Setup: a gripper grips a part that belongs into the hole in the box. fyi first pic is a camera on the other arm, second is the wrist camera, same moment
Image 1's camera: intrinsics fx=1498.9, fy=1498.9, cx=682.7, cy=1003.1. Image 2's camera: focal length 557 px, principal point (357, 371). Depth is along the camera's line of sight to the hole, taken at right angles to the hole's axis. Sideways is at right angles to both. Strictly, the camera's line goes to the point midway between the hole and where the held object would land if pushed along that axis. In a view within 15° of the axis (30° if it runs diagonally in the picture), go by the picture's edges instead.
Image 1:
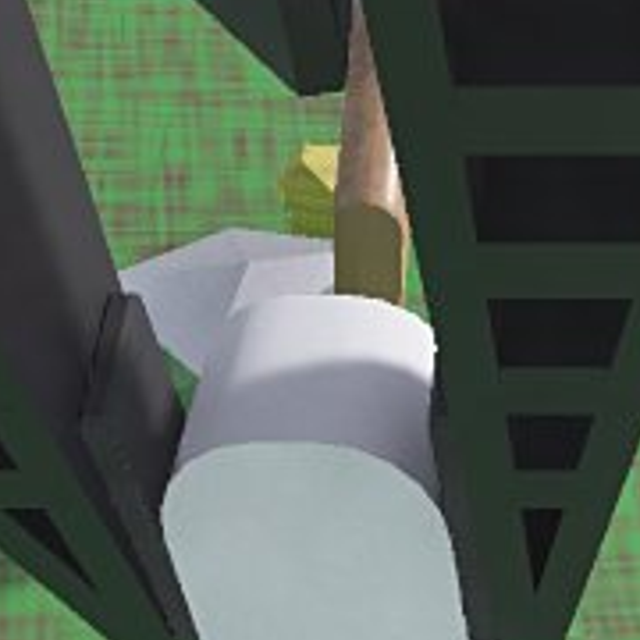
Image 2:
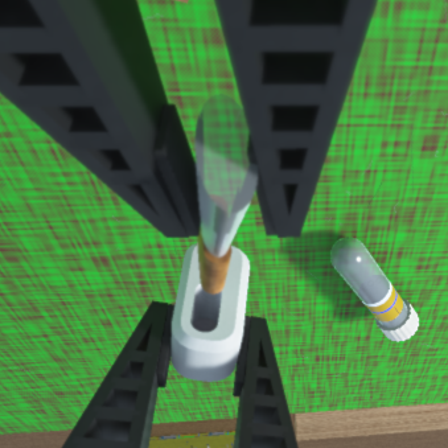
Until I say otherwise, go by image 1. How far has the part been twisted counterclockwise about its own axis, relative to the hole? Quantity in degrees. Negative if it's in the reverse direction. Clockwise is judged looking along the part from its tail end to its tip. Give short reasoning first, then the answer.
Across its tip, its midline runs from (334, 265) to (401, 276)
Matched to the hole, that would run from (335, 270) to (401, 271)
So it's rolled about 12° counterclockwise
Answer: 12

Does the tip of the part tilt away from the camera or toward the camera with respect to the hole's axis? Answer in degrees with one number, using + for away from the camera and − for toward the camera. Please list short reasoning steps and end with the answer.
Tip at (368, 271)
10 mm back along its center line: (377, 175)
If it were straight, that would be at (381, 208)
The difference has a component of 33.4 px toward the camera
At about 10.86 px/mm, that's 33.4 / 10.86 = 3.1 mm
Its tail end leans asin(3.1 / 10) = 18° that way, so its tip points away from the camera
Answer: 18

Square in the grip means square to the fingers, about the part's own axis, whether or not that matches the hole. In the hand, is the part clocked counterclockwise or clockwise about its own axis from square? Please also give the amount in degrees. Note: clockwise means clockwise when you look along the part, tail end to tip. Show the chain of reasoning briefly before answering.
Across its tip, its midline runs from (334, 265) to (401, 276)
Square in the fingers, that would run from (334, 268) to (401, 273)
So it's rolled about 7° counterclockwise
Answer: counterclockwise, 7°

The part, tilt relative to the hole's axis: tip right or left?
right

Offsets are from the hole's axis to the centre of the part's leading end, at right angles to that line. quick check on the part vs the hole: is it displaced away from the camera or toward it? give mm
toward the camera, 1.8 mm

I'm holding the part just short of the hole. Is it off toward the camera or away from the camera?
It's off toward the camera.

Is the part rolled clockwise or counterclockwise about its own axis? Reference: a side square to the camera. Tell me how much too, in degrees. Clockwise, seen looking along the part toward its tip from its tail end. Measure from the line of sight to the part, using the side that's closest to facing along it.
clockwise, 4°
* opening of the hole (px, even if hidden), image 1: (342, 441)
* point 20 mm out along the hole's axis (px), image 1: (371, 296)
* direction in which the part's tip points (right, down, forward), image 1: [-0.03, 0.97, -0.26]
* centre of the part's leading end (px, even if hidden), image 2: (210, 264)
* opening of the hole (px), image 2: (206, 306)
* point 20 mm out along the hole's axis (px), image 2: (211, 260)
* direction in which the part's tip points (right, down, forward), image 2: [-0.30, 0.20, 0.93]
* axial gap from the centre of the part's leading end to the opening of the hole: 20.7 mm
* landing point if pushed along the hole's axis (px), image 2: (205, 312)
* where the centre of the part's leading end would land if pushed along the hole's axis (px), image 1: (337, 420)
